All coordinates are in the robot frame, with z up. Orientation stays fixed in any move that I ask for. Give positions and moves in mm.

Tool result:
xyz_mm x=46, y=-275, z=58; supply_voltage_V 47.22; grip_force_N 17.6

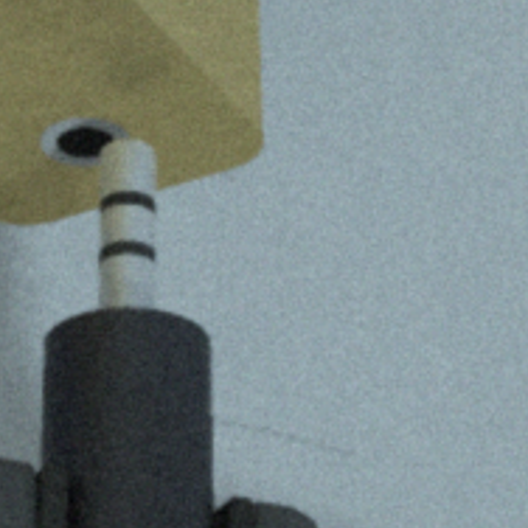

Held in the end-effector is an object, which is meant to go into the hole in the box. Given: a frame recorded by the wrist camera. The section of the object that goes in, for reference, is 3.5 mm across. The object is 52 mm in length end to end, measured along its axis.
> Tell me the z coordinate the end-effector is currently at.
58
